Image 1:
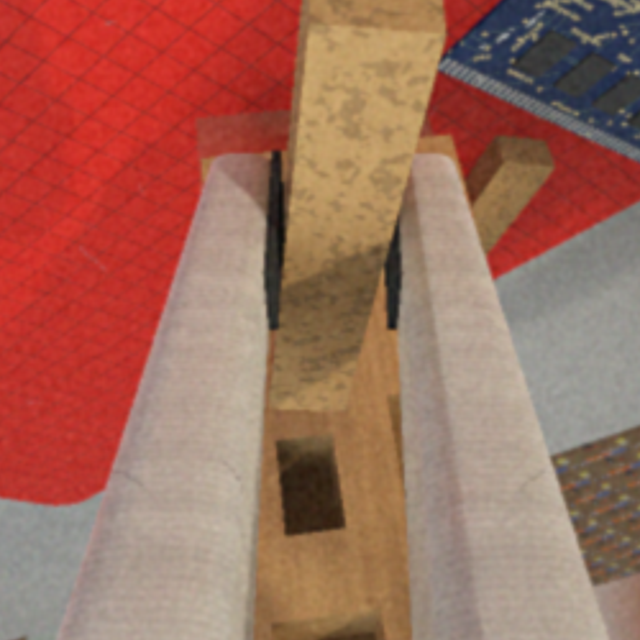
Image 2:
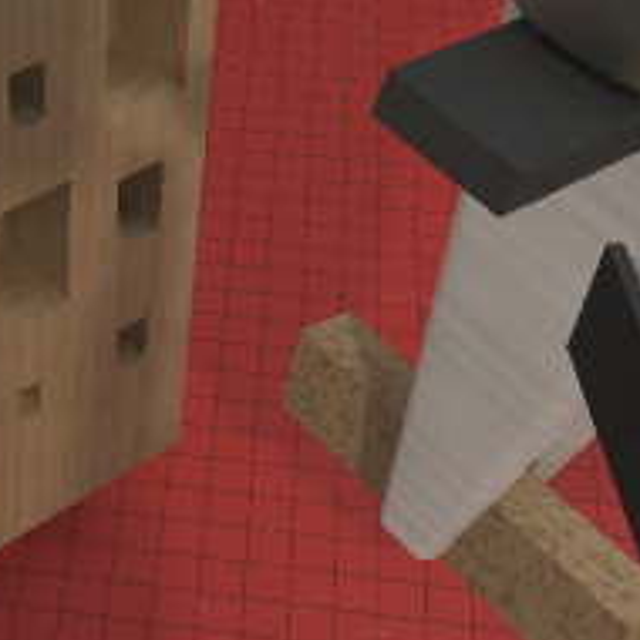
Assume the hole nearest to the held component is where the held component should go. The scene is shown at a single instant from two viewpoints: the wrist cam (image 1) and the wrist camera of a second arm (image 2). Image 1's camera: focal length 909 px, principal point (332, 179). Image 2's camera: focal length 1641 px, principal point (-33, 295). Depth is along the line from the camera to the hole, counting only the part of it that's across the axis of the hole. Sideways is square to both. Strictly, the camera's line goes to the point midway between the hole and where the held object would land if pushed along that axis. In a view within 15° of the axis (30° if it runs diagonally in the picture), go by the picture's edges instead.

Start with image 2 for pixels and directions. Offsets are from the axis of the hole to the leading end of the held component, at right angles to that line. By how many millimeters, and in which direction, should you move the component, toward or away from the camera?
1.8 mm toward the camera
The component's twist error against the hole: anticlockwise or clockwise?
The twist error is clockwise.
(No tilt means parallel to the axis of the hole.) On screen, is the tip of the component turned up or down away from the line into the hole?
up
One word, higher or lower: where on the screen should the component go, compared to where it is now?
higher
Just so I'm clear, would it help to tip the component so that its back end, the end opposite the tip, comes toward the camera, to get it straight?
No
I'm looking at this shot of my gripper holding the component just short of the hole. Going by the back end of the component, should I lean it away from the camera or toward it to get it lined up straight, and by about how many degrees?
Away from the camera, 3.1°
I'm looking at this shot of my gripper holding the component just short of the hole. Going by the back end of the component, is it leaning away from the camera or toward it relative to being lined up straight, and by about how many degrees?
Toward the camera, 3.1°
